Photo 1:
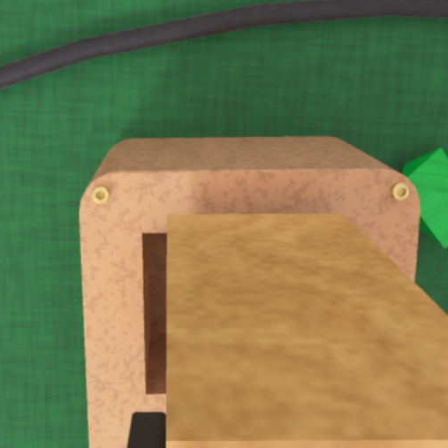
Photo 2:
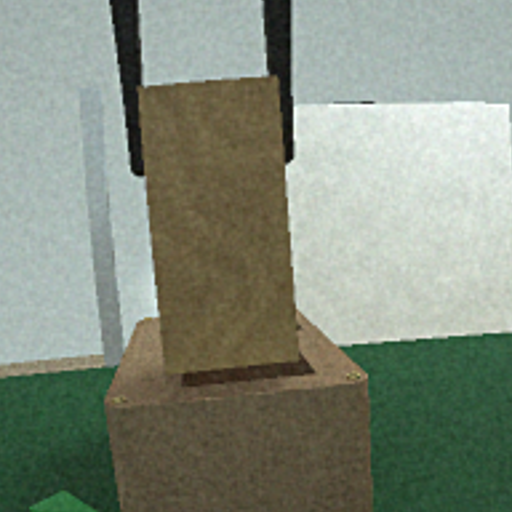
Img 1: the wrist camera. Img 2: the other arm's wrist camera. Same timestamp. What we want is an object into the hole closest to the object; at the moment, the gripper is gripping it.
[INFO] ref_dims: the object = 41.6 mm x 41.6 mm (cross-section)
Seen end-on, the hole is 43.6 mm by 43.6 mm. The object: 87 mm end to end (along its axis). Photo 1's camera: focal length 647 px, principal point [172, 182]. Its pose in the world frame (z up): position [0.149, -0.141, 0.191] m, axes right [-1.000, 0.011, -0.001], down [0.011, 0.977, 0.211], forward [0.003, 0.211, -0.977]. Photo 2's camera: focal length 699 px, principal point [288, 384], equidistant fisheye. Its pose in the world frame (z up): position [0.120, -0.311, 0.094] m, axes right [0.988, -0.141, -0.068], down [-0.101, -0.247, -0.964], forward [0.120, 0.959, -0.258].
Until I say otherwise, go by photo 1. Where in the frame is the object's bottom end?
[253, 297]
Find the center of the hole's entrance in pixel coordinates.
[230, 315]
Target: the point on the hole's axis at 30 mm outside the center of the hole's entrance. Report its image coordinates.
[242, 374]
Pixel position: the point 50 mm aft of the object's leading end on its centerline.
[292, 415]
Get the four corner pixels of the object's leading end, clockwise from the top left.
[166, 214], [344, 213], [335, 375], [167, 376]
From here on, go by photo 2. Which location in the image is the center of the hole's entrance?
[244, 365]
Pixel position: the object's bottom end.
[229, 353]
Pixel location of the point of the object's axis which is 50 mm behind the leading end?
[215, 204]
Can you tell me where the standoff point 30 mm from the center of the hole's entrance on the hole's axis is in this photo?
[237, 279]
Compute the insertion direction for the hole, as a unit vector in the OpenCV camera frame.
[0.07, 0.96, 0.26]
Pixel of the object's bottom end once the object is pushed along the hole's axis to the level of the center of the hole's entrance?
[231, 371]
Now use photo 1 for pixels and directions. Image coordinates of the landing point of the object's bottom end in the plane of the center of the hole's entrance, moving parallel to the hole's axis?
[250, 287]
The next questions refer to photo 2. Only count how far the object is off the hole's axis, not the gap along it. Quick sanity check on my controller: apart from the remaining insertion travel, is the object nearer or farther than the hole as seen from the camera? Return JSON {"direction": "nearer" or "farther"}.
{"direction": "nearer"}
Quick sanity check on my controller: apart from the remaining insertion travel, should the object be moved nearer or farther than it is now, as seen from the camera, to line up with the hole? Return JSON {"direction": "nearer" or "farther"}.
{"direction": "farther"}
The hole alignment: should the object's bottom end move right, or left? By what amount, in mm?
right, 4.7 mm
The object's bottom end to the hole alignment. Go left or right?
right
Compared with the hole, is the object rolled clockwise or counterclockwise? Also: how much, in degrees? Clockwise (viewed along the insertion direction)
clockwise, 0.6 degrees
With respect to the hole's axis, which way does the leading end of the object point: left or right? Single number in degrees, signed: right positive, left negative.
+0.5
